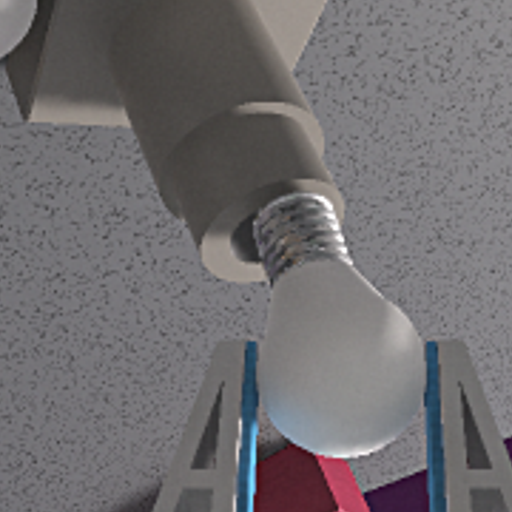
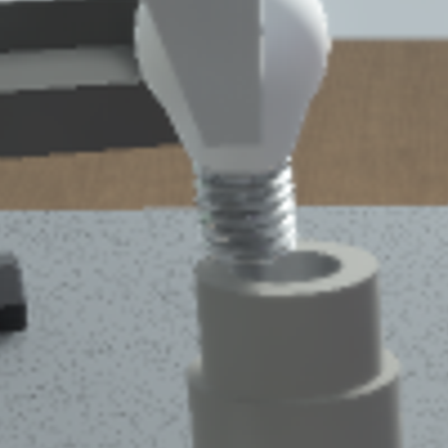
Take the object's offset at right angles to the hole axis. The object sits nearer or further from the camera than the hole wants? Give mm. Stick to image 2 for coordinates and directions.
Further, 2.7 mm.
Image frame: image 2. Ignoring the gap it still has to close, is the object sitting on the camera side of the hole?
No
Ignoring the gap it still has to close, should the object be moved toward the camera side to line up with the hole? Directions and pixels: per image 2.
Yes
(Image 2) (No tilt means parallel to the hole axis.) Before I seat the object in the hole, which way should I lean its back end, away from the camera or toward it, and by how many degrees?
Away from the camera, by 7 degrees.
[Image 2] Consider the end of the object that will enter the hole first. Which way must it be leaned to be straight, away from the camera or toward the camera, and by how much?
Toward the camera, 7°
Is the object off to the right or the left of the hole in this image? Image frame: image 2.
The left
